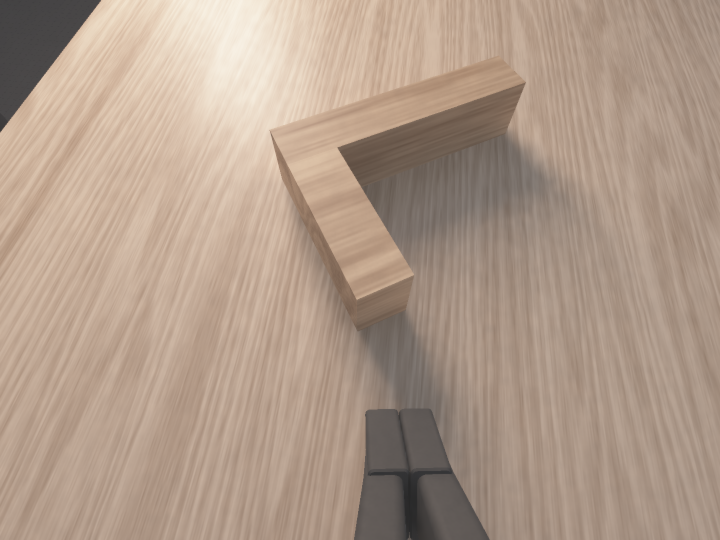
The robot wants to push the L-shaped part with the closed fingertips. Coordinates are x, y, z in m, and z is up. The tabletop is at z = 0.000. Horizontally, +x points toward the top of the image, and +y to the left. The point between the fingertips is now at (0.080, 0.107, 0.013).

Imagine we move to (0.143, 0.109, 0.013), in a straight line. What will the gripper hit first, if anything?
The L-shaped part

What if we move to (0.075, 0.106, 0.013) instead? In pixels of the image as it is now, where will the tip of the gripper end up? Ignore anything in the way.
(404, 456)

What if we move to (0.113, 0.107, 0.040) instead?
(400, 312)
